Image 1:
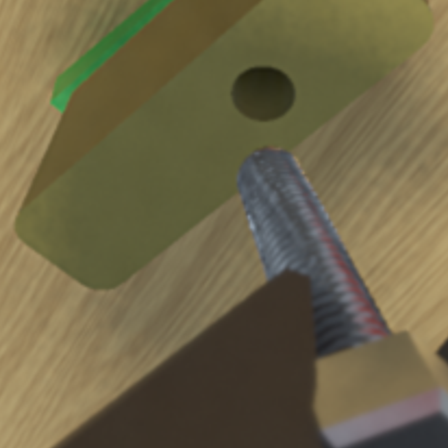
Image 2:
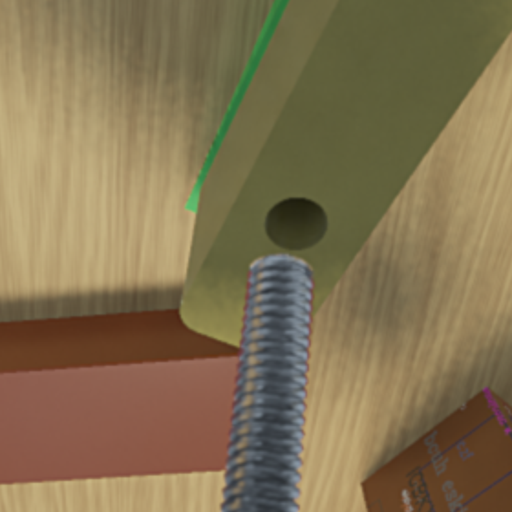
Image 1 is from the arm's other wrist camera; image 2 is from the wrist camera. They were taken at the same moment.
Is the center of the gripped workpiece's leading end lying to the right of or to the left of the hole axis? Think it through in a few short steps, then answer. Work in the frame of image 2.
Tip at x=281, y=272, hole at x=296, y=224
Gap along the axis ≈ 17.7 mm
Pushed straight in, it lands at x=281, y=209
Its miss has a component of 14.5 px to the left
Scale that way ≈ 6.0 px/mm
Offset = 14.5 / 6.0 = 2.4 mm
=> Left
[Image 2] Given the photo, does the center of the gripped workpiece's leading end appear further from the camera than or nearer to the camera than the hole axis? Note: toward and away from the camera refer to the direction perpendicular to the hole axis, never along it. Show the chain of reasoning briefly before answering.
Image 2: tip at x=281, y=272, hole at x=296, y=224
Image 1: tip at x=268, y=176, hole at x=263, y=94
Let g be the gap along the axis, d the offset away from image 2's camera, and s the offset to the right in image 2
s ≈ -2.4 mm
In image 2 it looks 6.9 mm out along the axis: 0.54 g + 0.84 d + 0.02 s = 6.9
In image 1 it looks 12.1 mm out along the axis: 0.51 g - 0.83 d - 0.23 s = 12.1
Solving: g = 17.6 mm, d = -3.1 mm
=> Nearer
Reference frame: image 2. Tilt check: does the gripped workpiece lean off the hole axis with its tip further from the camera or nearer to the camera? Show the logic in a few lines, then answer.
Tip at x=281, y=272
30 mm back along its center line: x=263, y=464
If it were straight, that would be at x=281, y=425
The difference has a component of 48.0 px further from the camera
At about 5.33 px/mm, that's 48.0 / 5.33 = 9.0 mm
Its rear end leans asin(9.0 / 30) = 17° that way, so its tip points nearer to the camera
=> Nearer
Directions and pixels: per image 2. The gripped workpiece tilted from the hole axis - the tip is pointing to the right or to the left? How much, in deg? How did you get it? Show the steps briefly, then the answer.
Tip at x=281, y=272
30 mm back along its center line: x=263, y=464
If it were straight, that would be at x=281, y=425
The difference has a component of 20.0 px to the left
At about 8.23 px/mm, that's 20.0 / 8.23 = 2.4 mm
Its rear end leans asin(2.4 / 30) = 5° that way, so its tip points to the right
=> 5° right
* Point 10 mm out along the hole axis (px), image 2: x=297, y=259
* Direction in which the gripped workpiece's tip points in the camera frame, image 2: [0.13, -0.85, 0.51]
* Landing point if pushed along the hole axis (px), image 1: x=271, y=113
